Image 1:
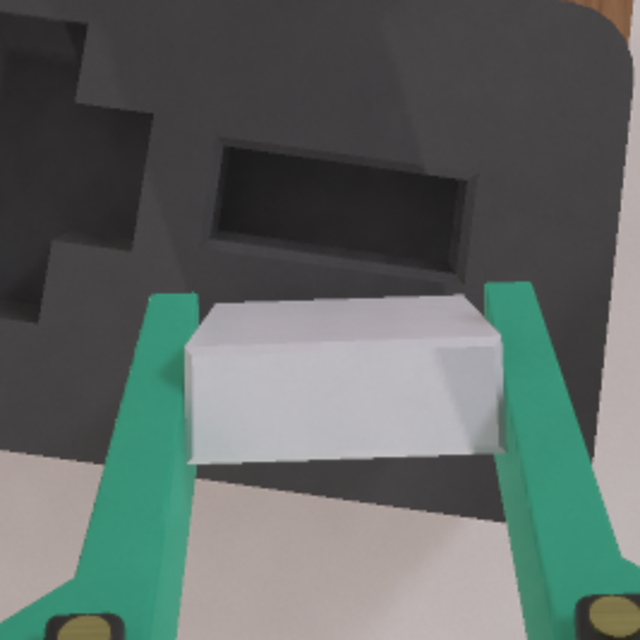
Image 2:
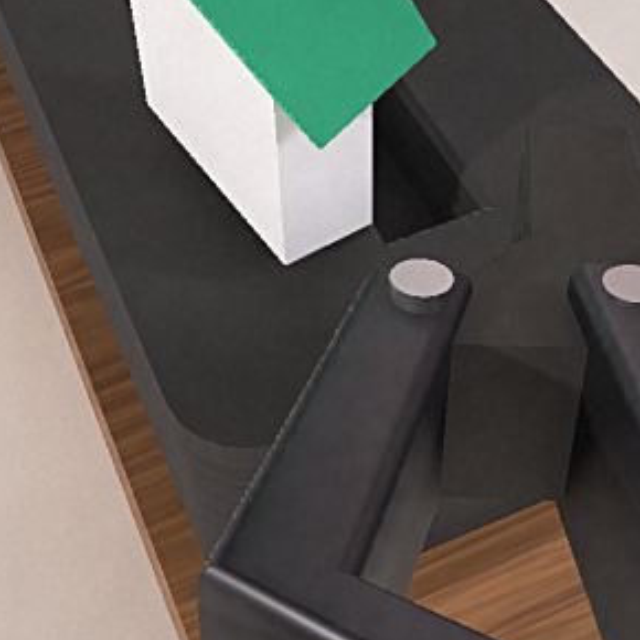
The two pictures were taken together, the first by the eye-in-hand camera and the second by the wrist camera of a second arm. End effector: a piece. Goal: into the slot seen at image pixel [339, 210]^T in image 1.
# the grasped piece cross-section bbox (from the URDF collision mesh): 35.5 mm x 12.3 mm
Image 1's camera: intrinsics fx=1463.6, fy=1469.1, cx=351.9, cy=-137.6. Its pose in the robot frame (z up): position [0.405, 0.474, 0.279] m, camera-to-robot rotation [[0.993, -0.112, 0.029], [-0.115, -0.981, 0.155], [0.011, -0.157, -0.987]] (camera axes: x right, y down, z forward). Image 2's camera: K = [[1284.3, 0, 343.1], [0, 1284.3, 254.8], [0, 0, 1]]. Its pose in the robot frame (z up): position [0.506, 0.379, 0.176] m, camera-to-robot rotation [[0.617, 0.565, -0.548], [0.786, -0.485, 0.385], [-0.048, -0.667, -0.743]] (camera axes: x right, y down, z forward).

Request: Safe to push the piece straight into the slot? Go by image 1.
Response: No. Turn the piece 10° clockwise, as seen from its tail end. Shift the piece 18 mm toward the top of the picture. Then push it straight in.
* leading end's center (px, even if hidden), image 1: (340, 343)
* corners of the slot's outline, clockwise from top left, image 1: (223, 146), (468, 180), (456, 275), (209, 239)
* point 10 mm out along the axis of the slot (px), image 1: (339, 215)
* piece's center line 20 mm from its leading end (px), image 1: (342, 363)
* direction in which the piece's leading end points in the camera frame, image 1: [-0.02, 0.19, 0.98]
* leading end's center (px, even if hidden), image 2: (254, 166)
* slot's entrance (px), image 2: (373, 131)
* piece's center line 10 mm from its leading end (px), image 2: (249, 106)
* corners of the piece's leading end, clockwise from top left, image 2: (157, 110), (225, 82), (360, 227), (288, 262)
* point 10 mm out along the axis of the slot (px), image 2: (371, 74)
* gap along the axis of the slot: 4 mm
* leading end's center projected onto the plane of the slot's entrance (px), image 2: (257, 186)
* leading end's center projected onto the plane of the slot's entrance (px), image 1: (340, 339)

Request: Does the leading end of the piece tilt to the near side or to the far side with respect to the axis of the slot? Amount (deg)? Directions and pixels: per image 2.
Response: 1° to the near side

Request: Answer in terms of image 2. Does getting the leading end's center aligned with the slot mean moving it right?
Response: yes

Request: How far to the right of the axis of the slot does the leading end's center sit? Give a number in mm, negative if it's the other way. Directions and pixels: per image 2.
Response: -16
